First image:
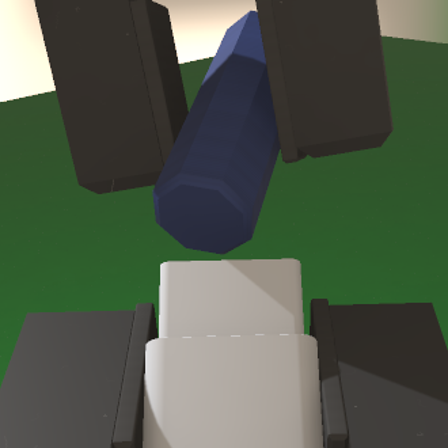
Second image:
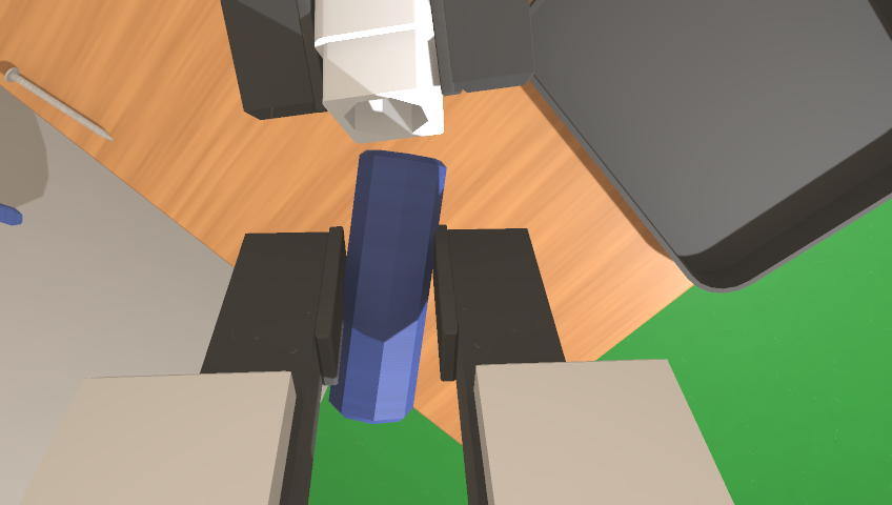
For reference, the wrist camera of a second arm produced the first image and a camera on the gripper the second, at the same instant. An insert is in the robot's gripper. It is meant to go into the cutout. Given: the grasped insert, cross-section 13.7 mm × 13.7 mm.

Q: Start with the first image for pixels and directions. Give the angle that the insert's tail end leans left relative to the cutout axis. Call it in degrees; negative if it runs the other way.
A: -14
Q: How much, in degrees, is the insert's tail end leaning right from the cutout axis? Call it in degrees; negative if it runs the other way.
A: 14
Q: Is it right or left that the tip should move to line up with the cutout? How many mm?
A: 4.2 mm right
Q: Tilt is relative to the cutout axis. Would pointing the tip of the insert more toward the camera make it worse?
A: Yes
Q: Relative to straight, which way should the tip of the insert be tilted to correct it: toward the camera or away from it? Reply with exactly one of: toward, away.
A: away
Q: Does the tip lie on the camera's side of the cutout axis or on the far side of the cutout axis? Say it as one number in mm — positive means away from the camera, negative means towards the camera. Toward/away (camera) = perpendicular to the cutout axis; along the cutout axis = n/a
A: -3.3
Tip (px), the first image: (201, 220)
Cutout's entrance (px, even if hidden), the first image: (232, 290)
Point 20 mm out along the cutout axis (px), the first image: (230, 166)
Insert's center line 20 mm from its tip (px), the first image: (234, 132)
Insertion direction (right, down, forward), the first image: [0.05, 0.93, -0.38]
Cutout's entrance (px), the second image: (386, 118)
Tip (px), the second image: (404, 155)
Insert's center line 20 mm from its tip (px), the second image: (388, 272)
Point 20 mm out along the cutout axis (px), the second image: (388, 226)
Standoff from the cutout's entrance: 9.0 mm
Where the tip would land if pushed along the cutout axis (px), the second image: (403, 106)
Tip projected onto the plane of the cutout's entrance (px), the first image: (200, 279)
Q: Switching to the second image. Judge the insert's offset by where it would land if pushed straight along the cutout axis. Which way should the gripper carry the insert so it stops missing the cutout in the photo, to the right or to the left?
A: It should carry it to the left.
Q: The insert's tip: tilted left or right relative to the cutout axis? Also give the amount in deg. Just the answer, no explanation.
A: 9° right
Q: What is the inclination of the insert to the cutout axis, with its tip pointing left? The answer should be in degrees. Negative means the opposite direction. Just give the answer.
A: -9
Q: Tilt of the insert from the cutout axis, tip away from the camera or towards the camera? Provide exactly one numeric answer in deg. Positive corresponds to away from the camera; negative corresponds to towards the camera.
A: -20
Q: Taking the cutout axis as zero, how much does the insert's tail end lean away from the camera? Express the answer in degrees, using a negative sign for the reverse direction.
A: 20
